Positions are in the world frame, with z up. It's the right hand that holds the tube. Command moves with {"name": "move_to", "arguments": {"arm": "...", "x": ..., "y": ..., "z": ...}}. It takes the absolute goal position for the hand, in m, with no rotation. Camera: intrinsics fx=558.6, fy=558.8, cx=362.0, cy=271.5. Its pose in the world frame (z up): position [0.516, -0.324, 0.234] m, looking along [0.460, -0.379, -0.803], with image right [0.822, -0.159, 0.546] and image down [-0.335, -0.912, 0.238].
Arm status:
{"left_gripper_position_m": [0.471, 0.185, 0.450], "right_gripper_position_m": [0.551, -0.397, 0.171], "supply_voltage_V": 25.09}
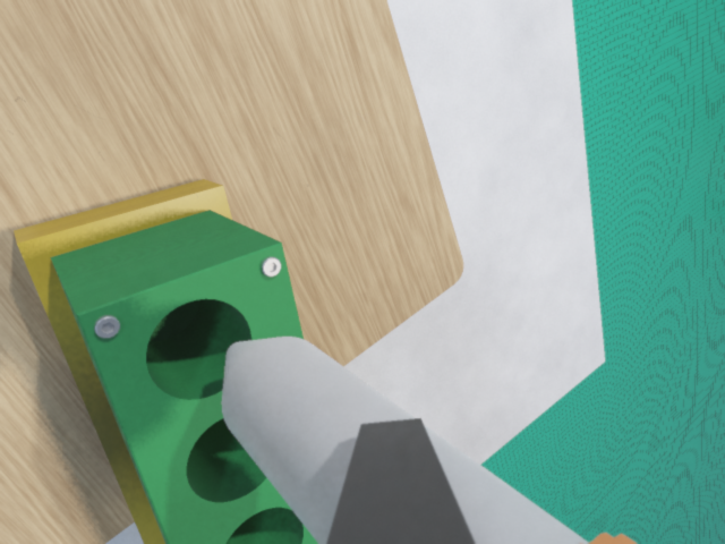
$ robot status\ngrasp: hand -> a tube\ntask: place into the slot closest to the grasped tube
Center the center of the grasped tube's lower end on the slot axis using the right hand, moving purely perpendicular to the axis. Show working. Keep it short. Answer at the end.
Now at [0.551, -0.397, 0.171]
Move by [-0.007, 0.000, 0.000]
x: 0.551 - 0.007 = 0.544
y: -0.397 + 0.000 = -0.397
z: 0.171 + 0.000 = 0.171
So: {"name": "move_to", "arguments": {"arm": "right", "x": 0.544, "y": -0.397, "z": 0.171}}
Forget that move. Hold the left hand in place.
{"name": "move_to", "arguments": {"arm": "left", "x": 0.471, "y": 0.185, "z": 0.450}}
